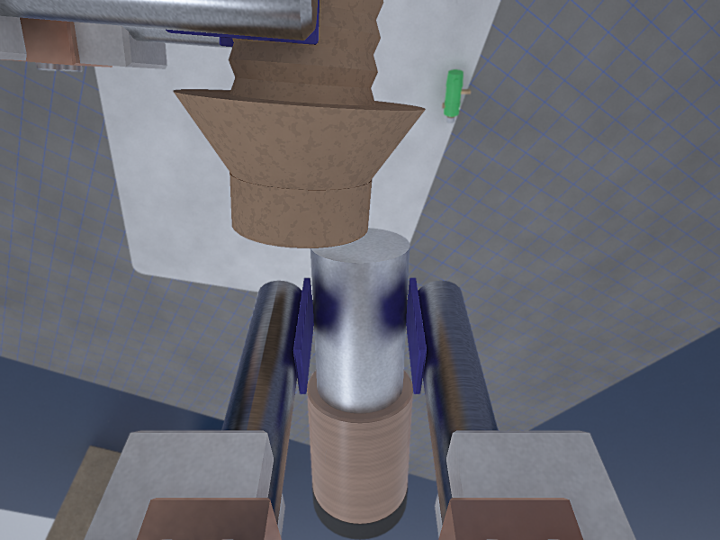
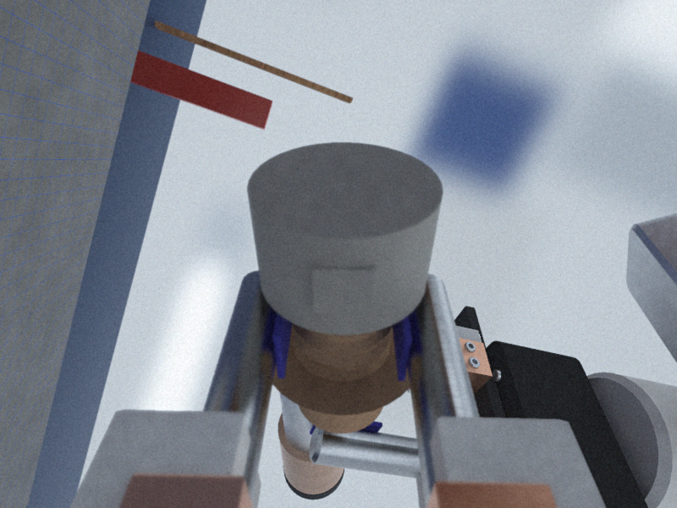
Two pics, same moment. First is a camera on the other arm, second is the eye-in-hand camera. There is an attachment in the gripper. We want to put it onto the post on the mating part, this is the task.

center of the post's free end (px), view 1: [359, 243]
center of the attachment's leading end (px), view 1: [301, 225]
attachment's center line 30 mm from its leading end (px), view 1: [304, 77]
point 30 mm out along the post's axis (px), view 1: [359, 117]
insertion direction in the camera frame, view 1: [0.00, 0.91, 0.41]
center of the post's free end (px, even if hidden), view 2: [311, 370]
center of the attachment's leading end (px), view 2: [341, 391]
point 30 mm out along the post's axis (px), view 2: [309, 318]
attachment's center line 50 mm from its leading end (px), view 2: [343, 278]
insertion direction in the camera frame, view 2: [-0.03, 0.74, 0.67]
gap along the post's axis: 8 mm
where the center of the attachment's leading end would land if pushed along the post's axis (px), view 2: [340, 404]
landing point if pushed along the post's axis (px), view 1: [303, 260]
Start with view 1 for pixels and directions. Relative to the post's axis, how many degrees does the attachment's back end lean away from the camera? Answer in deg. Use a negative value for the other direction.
1
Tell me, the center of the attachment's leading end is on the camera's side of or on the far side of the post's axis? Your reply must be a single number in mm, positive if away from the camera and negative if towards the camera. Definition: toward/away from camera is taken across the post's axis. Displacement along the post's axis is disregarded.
-10
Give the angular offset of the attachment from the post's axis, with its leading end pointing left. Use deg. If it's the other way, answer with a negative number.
4
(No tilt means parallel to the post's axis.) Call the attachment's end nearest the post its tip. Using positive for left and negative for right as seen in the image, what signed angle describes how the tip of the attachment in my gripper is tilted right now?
4°
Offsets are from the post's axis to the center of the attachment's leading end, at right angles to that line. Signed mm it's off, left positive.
14 mm
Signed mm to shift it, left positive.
-14 mm
